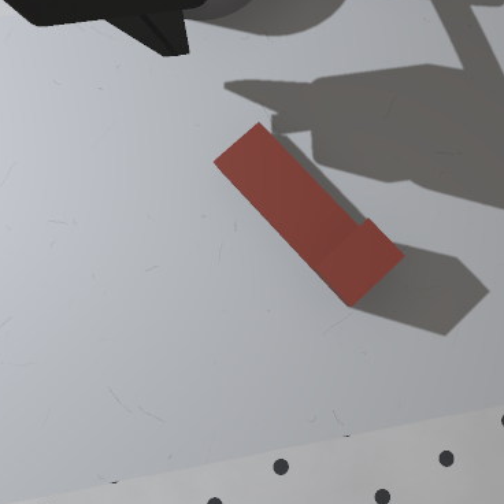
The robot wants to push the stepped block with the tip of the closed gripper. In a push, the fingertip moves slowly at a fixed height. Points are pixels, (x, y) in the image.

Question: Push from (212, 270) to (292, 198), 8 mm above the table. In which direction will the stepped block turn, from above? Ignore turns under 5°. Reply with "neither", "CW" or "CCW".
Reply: CW
